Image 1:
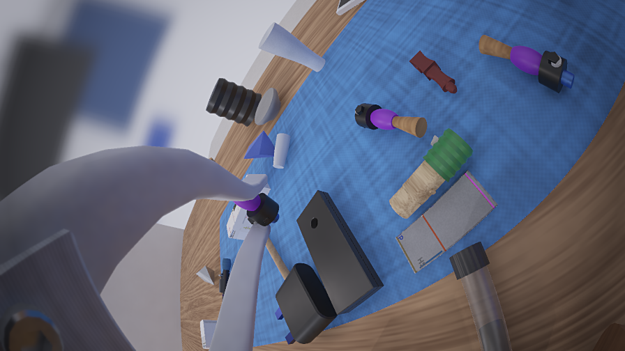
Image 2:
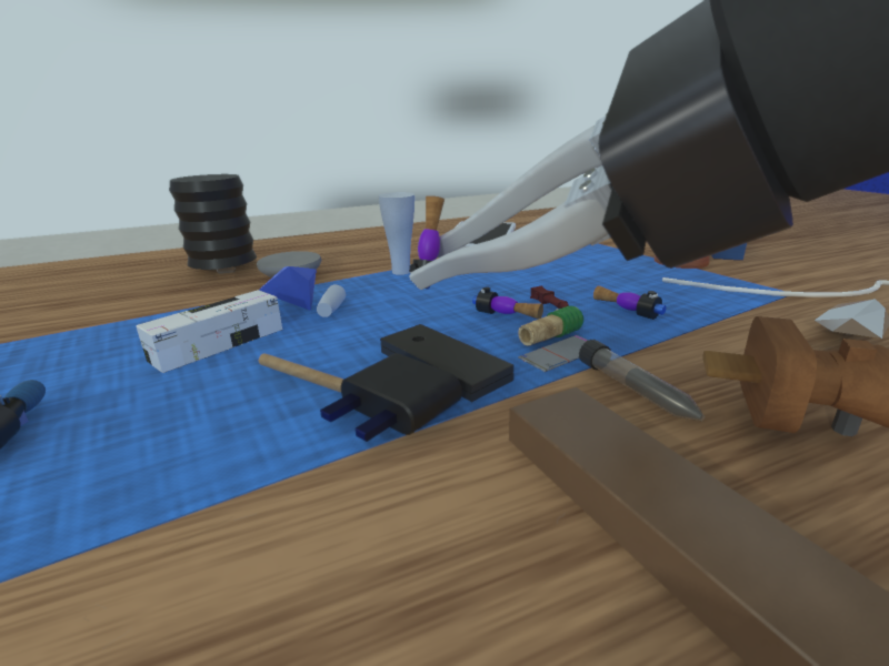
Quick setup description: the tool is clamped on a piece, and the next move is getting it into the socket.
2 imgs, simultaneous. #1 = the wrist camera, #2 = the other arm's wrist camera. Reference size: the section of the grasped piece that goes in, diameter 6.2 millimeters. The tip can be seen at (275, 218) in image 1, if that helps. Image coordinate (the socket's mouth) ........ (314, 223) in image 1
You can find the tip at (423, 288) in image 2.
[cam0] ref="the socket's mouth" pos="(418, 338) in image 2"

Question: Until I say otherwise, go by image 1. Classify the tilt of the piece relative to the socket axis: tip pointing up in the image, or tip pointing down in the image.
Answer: down

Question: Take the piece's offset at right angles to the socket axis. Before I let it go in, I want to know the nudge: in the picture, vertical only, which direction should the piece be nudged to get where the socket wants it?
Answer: Up

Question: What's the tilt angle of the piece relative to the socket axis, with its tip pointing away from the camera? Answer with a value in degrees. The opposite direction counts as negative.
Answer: 7

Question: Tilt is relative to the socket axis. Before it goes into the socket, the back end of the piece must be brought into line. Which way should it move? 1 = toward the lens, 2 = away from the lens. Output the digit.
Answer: 2

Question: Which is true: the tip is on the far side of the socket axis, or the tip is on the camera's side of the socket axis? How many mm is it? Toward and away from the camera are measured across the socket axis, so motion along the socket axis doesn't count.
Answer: 4 mm to the camera's side

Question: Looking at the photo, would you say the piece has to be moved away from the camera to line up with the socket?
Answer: Yes
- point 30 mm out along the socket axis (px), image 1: (271, 215)
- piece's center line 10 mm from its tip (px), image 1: (262, 209)
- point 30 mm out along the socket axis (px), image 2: (415, 287)
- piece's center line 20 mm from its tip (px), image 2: (428, 250)
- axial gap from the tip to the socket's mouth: 30 mm
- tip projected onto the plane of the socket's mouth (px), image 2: (425, 339)
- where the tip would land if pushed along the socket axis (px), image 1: (318, 225)
